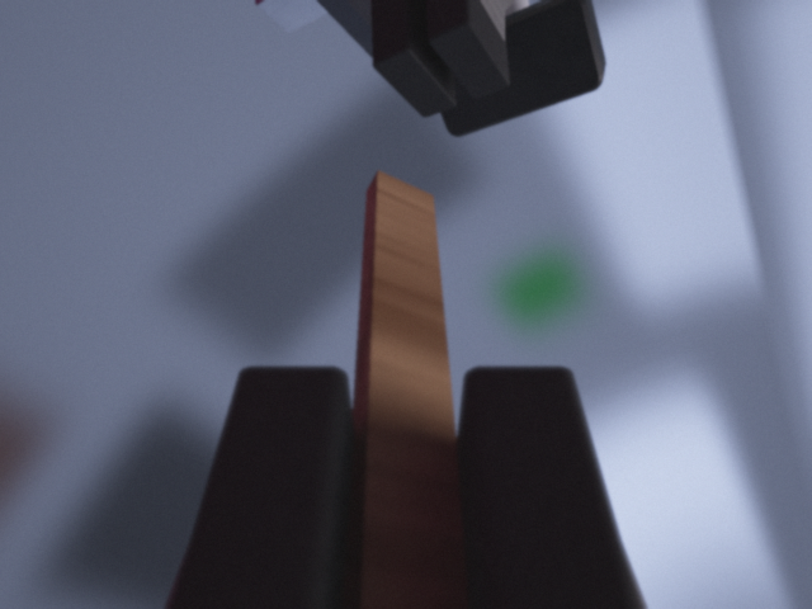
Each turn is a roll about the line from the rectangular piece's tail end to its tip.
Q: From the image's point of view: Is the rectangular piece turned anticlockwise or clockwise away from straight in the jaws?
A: Clockwise
